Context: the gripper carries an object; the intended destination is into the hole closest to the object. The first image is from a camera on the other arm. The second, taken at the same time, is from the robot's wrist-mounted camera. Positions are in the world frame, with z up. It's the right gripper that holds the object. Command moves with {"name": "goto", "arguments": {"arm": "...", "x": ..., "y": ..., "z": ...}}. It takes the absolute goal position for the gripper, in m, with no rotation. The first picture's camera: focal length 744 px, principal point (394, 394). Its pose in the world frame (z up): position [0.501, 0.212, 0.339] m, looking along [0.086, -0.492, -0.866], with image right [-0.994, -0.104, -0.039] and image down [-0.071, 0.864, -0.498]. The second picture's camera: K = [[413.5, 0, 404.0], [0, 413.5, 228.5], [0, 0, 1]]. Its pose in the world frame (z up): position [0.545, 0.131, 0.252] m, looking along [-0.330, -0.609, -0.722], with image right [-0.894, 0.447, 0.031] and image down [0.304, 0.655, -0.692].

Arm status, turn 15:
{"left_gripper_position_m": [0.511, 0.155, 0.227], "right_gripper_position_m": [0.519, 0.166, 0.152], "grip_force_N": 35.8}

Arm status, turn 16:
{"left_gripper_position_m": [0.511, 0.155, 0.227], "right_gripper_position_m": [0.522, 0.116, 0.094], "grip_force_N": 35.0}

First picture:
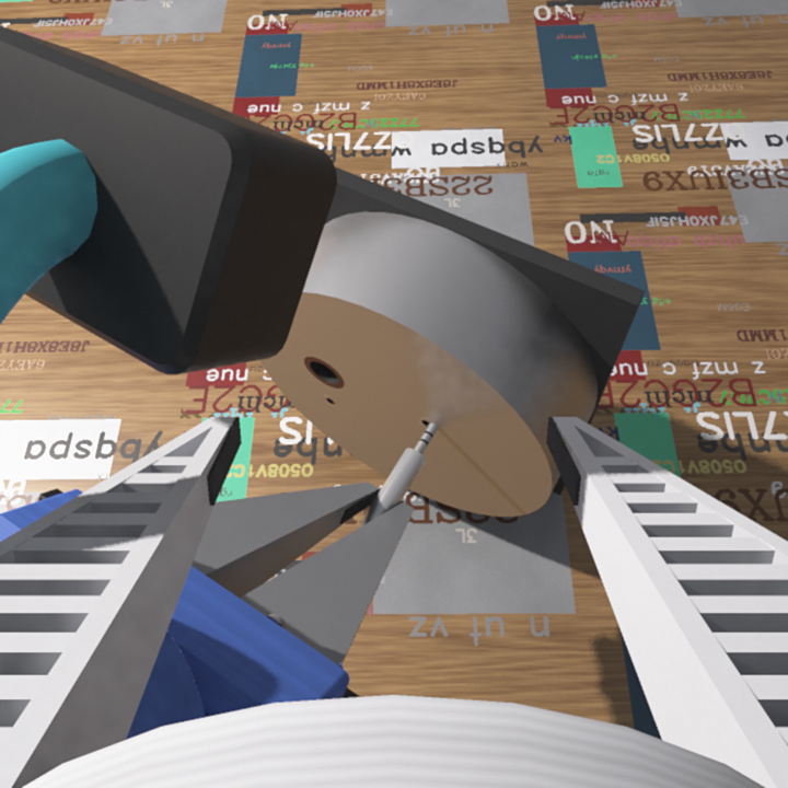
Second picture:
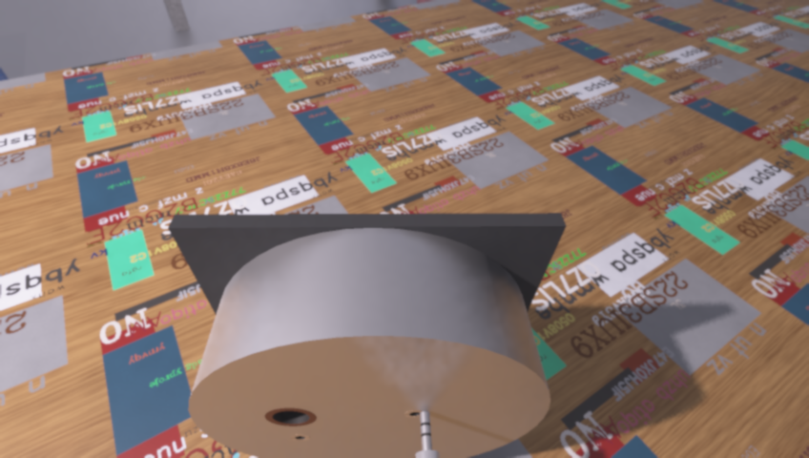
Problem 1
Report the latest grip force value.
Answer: 35.0 N
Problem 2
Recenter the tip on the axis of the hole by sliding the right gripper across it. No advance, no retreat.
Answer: {"name": "goto", "arguments": {"arm": "right", "x": 0.525, "y": 0.115, "z": 0.092}}
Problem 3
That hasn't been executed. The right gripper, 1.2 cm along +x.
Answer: {"name": "goto", "arguments": {"arm": "right", "x": 0.534, "y": 0.116, "z": 0.094}}
